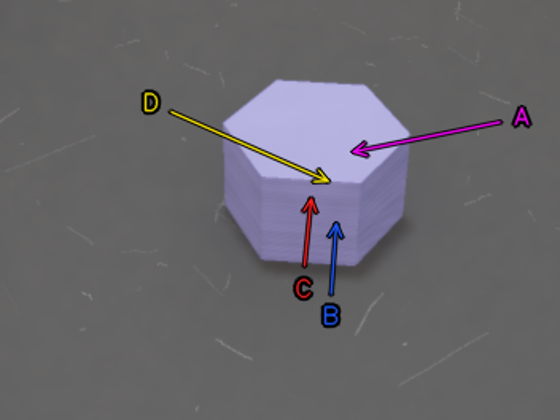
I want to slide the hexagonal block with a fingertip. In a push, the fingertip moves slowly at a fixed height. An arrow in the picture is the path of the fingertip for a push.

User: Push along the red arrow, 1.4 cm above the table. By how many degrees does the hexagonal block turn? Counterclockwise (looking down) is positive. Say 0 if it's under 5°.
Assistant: 0
